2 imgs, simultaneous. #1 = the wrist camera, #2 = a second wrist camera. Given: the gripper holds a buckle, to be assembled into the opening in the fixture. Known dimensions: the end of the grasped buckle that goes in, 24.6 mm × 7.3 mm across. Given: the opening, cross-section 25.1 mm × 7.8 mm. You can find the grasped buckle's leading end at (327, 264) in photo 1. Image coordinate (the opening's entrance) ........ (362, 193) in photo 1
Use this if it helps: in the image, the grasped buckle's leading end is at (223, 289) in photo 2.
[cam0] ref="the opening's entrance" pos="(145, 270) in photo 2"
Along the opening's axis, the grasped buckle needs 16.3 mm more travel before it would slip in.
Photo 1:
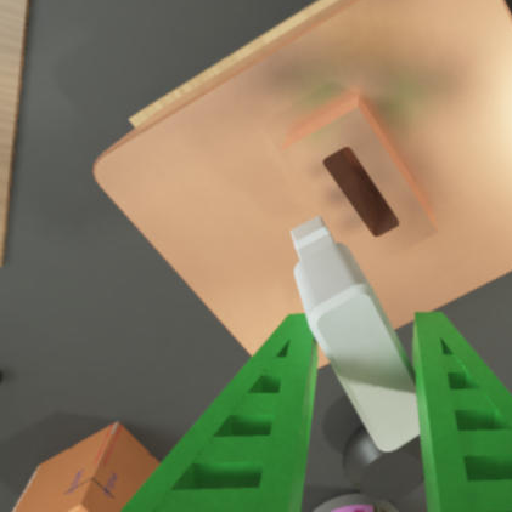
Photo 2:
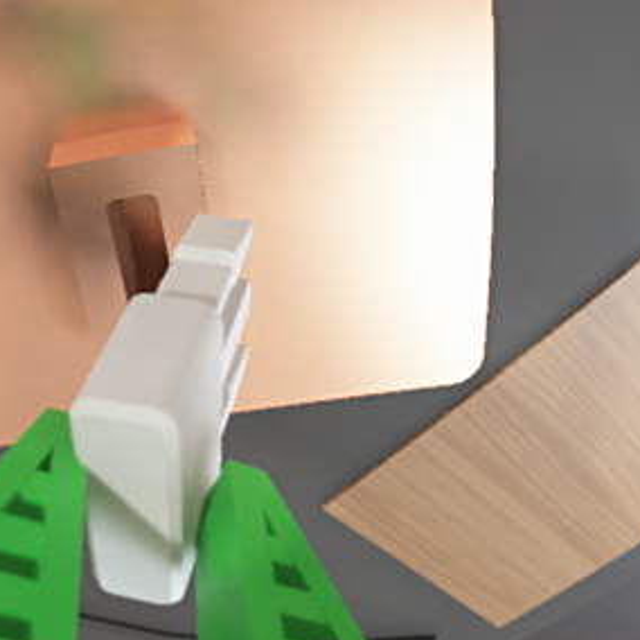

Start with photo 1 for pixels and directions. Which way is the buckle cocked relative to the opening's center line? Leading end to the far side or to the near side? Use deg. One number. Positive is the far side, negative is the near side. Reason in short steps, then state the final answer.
Leading end at (327, 264)
30 mm back along its center line: (358, 334)
If it were straight, that would be at (314, 364)
The difference has a component of 26.5 px to the near side
At about 4.75 px/mm, that's 26.5 / 4.75 = 5.6 mm
Its back end leans asin(5.6 / 30) = 11° that way, so its leading end points to the far side
=> +11
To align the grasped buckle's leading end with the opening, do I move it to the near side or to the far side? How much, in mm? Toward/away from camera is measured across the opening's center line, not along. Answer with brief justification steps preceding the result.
Photo 1: leading end at (327, 264), opening at (362, 193)
Photo 2: leading end at (223, 289), opening at (145, 270)
Let g be the gap along the axis, d the offset away from photo 1's camera, and s the offset to the right in photo 1
s ≈ -6.7 mm
In photo 1 it looks 15.8 mm out along the axis: 0.44 g + 0.9 d + 0.05 s = 15.8
In photo 2 it looks 2.5 mm out along the axis: 0.48 g - 0.79 d - 0.38 s = 2.5
Solving: g = 16.3 mm, d = 10.0 mm
=> Near side, 10.0 mm
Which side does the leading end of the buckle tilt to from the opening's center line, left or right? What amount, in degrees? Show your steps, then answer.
Leading end at (327, 264)
30 mm back along its center line: (358, 334)
If it were straight, that would be at (314, 364)
The difference has a component of 42.2 px right
At about 5.98 px/mm, that's 42.2 / 5.98 = 7.1 mm
Its back end leans asin(7.1 / 30) = 14° that way, so its leading end points left
=> Left, 14°
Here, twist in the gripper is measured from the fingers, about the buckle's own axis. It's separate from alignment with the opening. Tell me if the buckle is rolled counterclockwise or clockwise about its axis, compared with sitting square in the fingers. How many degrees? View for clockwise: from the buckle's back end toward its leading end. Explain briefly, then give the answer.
Across its leading end, its midline runs from (312, 272) to (341, 256)
Square in the fingers, that would run from (310, 265) to (343, 262)
So it's rolled about 25° counterclockwise
=> Counterclockwise, 25°
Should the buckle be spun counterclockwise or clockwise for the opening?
Counterclockwise
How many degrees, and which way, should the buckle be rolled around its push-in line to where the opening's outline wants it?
8° counterclockwise.
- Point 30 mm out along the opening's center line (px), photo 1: (360, 261)
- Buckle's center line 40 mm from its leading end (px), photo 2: (133, 507)
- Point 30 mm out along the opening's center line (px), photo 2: (145, 387)
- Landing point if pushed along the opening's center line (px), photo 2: (215, 235)
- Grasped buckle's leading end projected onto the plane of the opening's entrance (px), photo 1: (332, 227)
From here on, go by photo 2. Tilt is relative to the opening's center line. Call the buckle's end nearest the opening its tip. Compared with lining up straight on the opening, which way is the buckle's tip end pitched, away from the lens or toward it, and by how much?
Toward the lens, 2°
